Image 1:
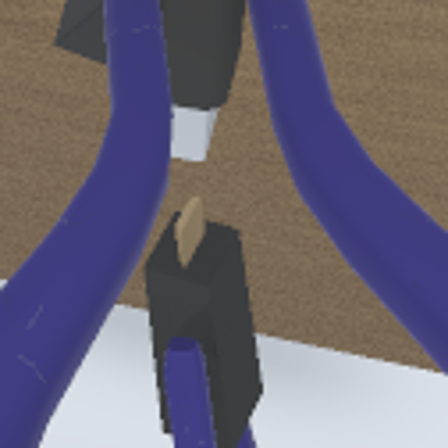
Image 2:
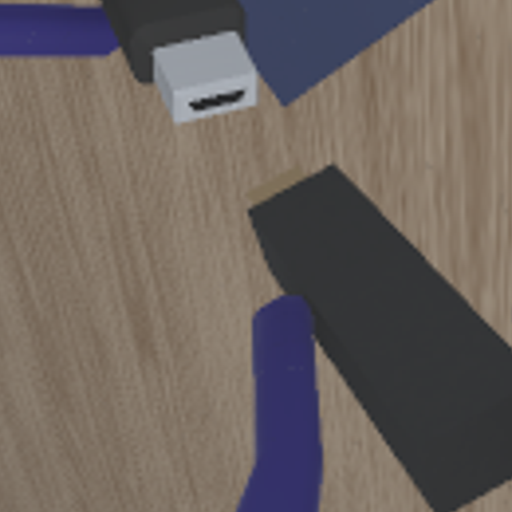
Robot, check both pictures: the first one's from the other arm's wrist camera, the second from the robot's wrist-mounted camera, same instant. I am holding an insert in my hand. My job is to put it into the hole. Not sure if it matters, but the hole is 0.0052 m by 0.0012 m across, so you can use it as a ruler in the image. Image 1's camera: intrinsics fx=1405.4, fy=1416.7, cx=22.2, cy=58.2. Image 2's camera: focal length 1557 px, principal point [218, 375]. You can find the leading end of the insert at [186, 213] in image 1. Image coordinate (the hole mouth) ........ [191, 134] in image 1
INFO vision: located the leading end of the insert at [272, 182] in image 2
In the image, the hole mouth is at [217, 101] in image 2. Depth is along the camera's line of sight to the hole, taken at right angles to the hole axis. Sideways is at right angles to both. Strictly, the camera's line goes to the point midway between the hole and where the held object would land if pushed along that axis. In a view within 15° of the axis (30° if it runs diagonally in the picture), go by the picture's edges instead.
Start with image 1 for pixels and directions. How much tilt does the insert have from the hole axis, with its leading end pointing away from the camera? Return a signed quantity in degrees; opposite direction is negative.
-5

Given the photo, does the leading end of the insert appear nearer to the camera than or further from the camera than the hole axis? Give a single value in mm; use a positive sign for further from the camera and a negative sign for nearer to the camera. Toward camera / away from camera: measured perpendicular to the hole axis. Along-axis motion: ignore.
+1.1

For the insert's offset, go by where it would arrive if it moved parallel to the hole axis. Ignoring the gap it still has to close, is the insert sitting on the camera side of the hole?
No

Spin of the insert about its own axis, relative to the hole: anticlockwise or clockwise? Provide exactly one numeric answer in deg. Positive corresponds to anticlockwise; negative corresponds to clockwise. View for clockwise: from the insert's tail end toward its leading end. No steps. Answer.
+13

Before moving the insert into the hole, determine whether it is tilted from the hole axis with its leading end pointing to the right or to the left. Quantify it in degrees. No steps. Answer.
8 degrees left

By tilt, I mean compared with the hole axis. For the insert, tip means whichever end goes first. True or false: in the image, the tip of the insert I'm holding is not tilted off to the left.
False

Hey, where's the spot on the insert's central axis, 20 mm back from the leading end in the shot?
[203, 338]

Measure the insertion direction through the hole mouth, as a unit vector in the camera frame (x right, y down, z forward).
[-0.01, -0.78, -0.62]

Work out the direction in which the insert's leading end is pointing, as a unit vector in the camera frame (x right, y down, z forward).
[-0.17, -0.73, -0.66]

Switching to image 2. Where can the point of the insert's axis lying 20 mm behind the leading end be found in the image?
[391, 330]

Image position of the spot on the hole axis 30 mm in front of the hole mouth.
[345, 357]

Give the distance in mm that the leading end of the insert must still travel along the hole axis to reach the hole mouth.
11.0 mm

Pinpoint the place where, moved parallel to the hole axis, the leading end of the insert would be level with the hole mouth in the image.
[229, 97]

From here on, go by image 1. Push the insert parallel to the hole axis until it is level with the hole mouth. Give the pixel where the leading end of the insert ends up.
[193, 126]
